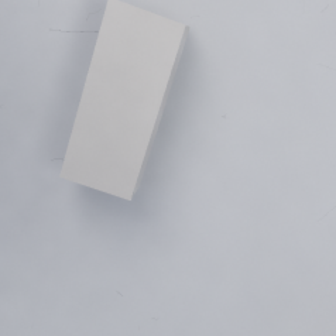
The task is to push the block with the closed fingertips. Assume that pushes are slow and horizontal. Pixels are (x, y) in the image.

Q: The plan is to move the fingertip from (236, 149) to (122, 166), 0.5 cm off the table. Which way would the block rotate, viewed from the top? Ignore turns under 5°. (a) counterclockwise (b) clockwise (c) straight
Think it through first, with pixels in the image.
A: In the image, it goes mostly left.
The center of mass is at (125, 101).
The push's line passes below the center of mass.
Pushing left, below the center of mass, turns it clockwise.
Answer: b
